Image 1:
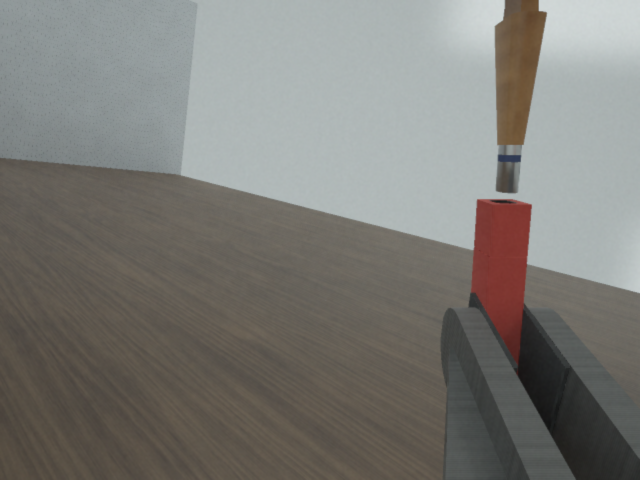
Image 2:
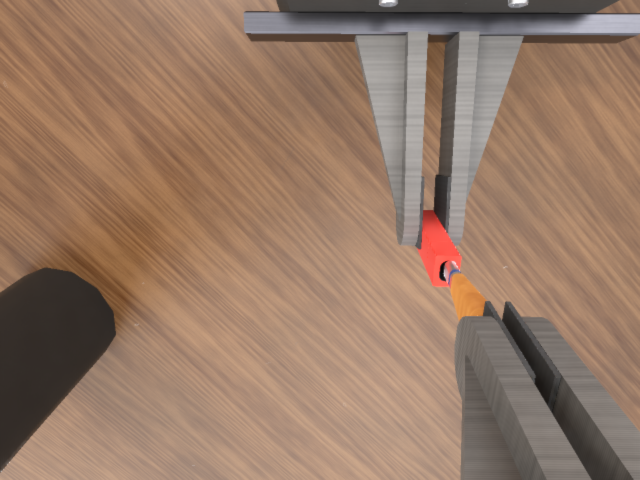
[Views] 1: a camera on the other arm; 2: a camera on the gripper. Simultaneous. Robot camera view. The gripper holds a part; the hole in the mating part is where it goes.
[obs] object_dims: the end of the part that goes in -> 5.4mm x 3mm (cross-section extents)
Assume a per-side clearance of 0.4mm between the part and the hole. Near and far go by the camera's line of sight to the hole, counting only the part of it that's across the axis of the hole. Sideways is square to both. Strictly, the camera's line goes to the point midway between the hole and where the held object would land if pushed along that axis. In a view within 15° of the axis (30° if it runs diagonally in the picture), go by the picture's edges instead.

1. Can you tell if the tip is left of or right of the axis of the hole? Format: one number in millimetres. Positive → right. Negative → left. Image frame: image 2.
0.9
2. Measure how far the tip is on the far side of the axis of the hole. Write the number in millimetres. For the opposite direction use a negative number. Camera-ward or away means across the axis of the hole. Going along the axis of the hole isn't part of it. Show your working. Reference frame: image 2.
Image 2: tip at (449, 269), hole at (446, 271)
Image 1: tip at (506, 192), hole at (503, 201)
Let g be the gap along the axis, d the offset away from image 2's camera, and s the offset to the right in image 2
s ≈ 0.9 mm
In image 2 it looks -0.2 mm out along the axis: 0.51 g + 0.86 d - 0.01 s = -0.2
In image 1 it looks 1.7 mm out along the axis: 0.99 g + 0.07 d - 0.08 s = 1.7
Solving: g = 1.9 mm, d = -1.3 mm
=> -1.3
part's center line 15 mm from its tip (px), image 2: (464, 297)
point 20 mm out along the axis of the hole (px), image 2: (466, 310)
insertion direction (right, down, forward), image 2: [0.01, -0.40, 0.92]
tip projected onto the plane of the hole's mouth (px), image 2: (447, 266)
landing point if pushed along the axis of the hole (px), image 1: (505, 202)
